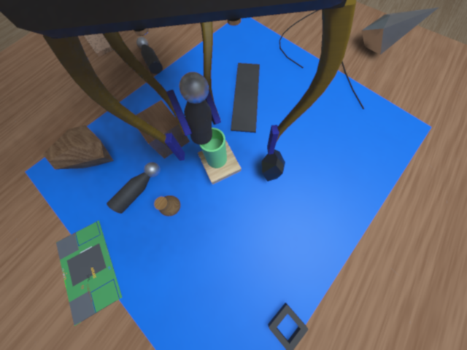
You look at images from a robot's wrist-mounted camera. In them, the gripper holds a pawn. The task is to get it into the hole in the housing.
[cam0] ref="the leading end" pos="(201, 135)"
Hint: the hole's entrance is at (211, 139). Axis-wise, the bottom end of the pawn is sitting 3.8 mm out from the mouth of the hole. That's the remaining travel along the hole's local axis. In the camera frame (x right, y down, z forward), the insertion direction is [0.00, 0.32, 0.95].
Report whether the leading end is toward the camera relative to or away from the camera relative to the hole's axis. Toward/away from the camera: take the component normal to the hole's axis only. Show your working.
Leading end at (201, 135), hole at (211, 139)
Gap along the axis ≈ 3.8 mm
Pushed straight in, it lands at (202, 137)
Its miss has a component of 4.7 px away from the camera
Scale that way ≈ 0.85 px/mm
Offset = 4.7 / 0.85 = 5.5 mm
Answer: away
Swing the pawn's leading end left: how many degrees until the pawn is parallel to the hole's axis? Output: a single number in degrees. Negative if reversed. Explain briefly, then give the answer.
Leading end at (201, 135)
50 mm back along its center line: (196, 101)
If it were straight, that would be at (189, 103)
The difference has a component of 6.8 px right
At about 1.33 px/mm, that's 6.8 / 1.33 = 5.1 mm
Its upper end leans asin(5.1 / 50) = 6° that way, so its leading end points left
Answer: -6
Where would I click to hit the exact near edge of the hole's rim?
(215, 149)
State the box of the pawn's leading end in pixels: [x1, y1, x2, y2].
[191, 126, 211, 144]
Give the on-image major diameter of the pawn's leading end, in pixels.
21
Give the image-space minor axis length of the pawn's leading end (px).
18
